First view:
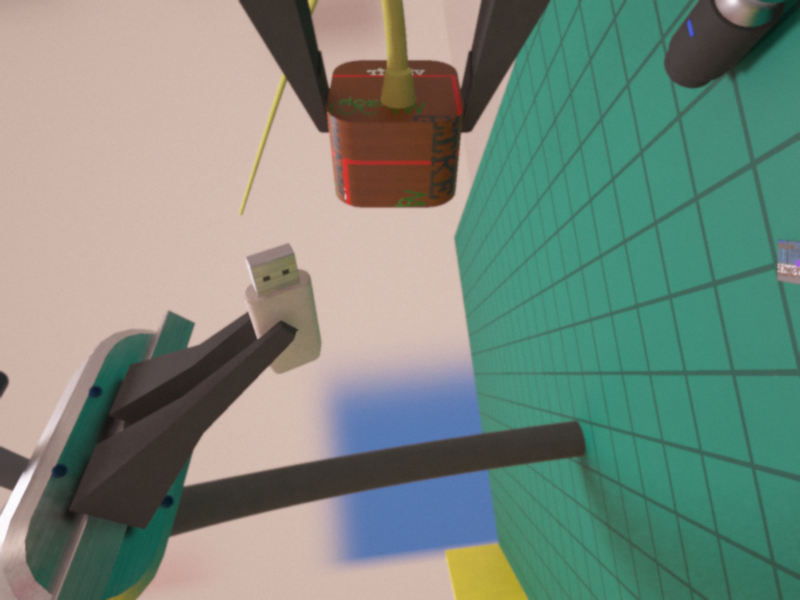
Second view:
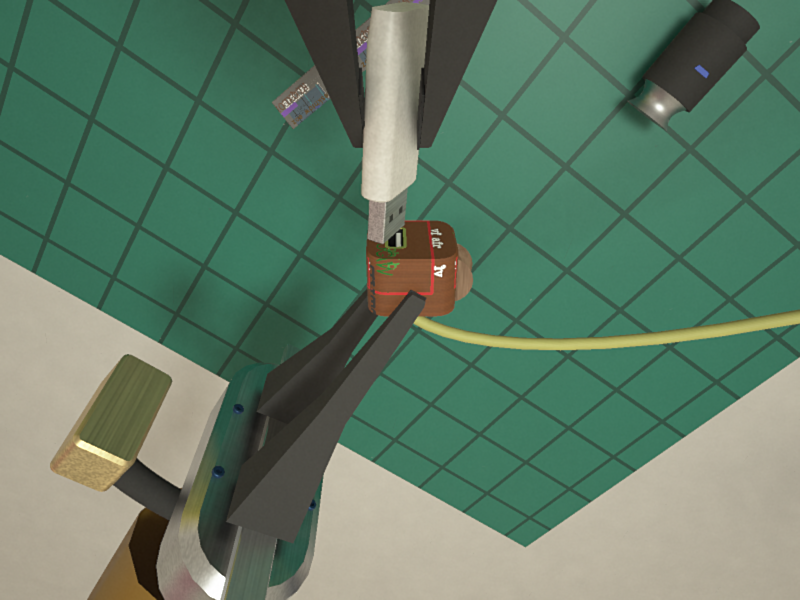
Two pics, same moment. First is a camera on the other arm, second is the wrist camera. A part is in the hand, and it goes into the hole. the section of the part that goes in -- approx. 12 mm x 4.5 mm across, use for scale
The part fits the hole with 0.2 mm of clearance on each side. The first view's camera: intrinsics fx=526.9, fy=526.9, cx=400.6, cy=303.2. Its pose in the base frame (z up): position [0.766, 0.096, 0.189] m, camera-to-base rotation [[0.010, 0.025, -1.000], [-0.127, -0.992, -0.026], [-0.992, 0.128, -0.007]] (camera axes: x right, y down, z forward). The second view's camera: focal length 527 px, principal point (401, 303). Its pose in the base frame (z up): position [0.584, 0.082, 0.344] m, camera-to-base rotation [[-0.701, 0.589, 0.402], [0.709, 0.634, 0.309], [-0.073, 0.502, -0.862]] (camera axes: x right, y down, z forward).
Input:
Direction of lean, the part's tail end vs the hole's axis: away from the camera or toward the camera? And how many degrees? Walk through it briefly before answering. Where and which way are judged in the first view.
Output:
Tip at (269, 254)
30 mm back along its center line: (286, 323)
If it were straight, that would be at (287, 329)
The difference has a component of 5.7 px away from the camera
At about 2.5 px/mm, that's 5.7 / 2.5 = 2.3 mm
Its tail end leans asin(2.3 / 30) = 4° that way, so its tip points toward the camera
=> Away, 4°
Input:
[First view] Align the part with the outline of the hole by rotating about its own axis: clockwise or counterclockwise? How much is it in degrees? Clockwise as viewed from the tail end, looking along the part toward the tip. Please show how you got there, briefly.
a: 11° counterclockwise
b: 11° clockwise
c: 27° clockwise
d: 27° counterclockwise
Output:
Across its tip, its midline runs from (247, 262) to (291, 247)
Matched to the hole, that would run from (246, 254) to (293, 254)
So it's rolled about 27° clockwise
=> d
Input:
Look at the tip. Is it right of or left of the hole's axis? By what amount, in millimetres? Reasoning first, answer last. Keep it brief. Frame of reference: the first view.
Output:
Tip at (269, 254), hole at (398, 185)
Gap along the axis ≈ 19.2 mm
Pushed straight in, it lands at (254, 192)
Its miss has a component of 143.4 px left
Scale that way ≈ 4.31 px/mm
Offset = 143.4 / 4.31 = 33.3 mm
=> Left, 33.3 mm
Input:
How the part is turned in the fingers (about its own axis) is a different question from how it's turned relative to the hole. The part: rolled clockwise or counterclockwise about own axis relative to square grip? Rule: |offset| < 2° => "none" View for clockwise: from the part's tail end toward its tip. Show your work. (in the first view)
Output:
Across its tip, its midline runs from (247, 262) to (291, 247)
Square in the fingers, that would run from (246, 254) to (293, 254)
So it's rolled about 27° clockwise
=> Clockwise
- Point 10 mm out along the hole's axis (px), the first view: (398, 219)
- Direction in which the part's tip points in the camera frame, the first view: [0.02, -0.62, -0.78]
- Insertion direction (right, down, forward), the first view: [0.00, -0.68, -0.73]
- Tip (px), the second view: (386, 232)
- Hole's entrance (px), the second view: (395, 237)
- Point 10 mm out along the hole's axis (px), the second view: (395, 209)
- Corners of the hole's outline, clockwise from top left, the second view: (388, 228), (402, 228), (403, 246), (388, 246)
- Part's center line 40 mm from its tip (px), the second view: (398, 61)
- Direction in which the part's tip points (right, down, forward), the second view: [-0.08, 0.81, 0.59]
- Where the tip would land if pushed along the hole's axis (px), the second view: (387, 295)
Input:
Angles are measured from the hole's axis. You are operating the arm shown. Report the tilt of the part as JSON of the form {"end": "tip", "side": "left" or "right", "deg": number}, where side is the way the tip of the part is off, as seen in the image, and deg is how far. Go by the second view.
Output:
{"end": "tip", "side": "left", "deg": 4}
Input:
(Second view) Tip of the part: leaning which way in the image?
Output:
Left
